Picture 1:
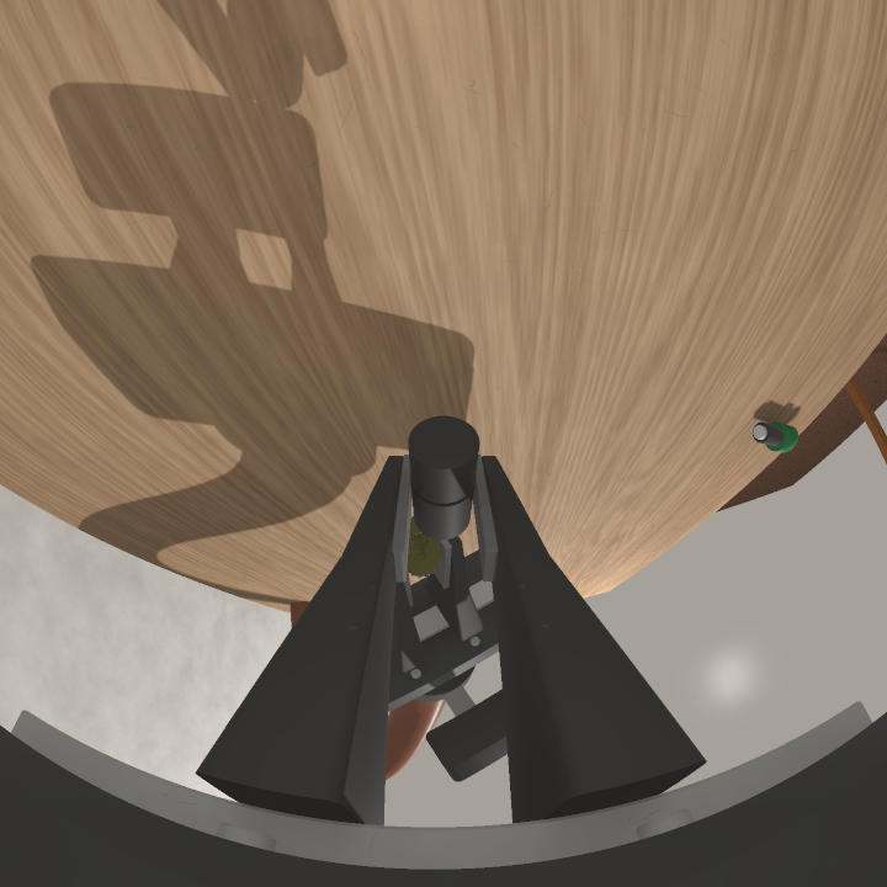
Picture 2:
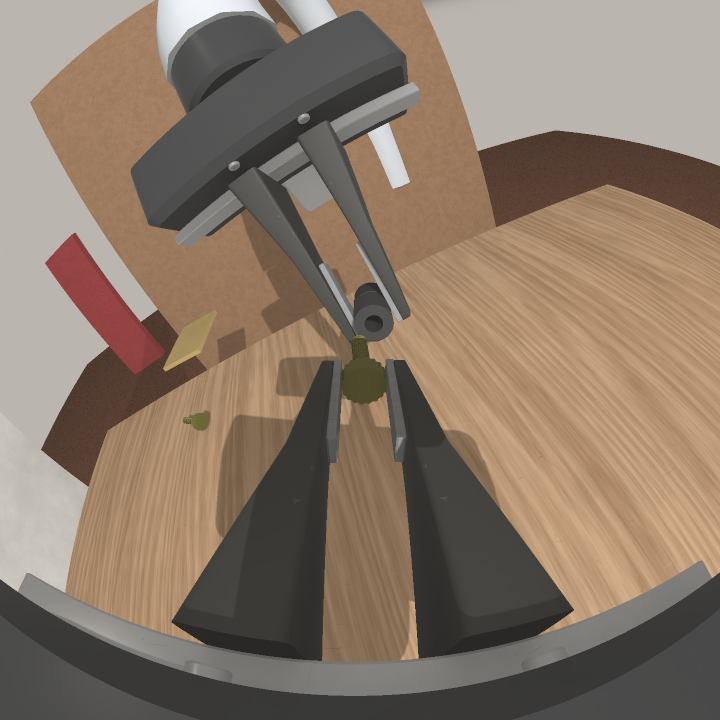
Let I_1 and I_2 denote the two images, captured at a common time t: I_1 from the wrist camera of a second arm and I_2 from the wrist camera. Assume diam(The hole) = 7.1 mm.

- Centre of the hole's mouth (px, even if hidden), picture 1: (442, 515)
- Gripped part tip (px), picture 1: (416, 524)
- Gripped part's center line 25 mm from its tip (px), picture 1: (420, 555)
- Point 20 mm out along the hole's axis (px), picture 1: (441, 548)
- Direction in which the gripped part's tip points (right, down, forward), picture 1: [0.00, -0.60, -0.80]
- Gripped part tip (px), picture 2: (359, 341)
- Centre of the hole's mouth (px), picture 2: (373, 323)
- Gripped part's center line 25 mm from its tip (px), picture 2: (364, 383)
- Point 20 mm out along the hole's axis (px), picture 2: (376, 348)
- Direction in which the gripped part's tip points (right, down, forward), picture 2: [-0.06, -0.56, 0.83]
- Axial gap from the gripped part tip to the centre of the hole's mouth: 0.65 cm
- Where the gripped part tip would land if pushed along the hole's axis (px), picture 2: (359, 334)
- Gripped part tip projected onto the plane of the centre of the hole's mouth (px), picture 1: (415, 512)
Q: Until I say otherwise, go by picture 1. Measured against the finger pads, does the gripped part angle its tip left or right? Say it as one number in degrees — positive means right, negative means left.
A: -3
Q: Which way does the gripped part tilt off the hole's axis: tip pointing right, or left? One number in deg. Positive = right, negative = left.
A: -1
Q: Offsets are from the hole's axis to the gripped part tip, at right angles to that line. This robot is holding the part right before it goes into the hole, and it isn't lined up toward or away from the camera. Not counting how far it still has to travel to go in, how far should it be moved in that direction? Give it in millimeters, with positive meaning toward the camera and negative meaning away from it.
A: +1.1 mm
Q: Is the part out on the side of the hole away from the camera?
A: Yes
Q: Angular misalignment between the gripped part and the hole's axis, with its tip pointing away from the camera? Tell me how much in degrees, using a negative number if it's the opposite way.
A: -5
